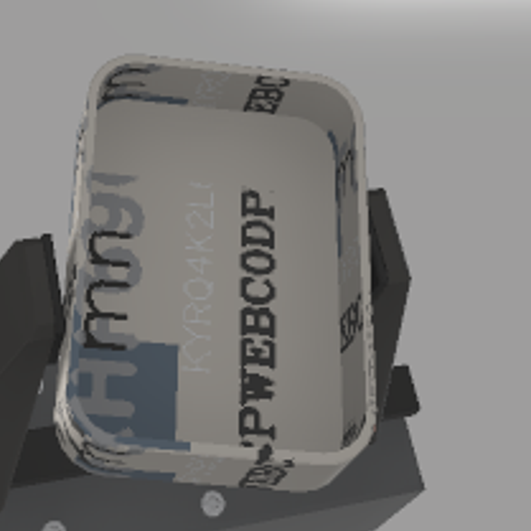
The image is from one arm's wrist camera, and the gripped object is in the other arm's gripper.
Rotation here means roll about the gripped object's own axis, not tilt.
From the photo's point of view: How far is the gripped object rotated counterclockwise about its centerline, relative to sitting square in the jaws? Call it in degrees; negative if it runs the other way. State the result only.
-14
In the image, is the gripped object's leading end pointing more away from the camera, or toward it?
toward
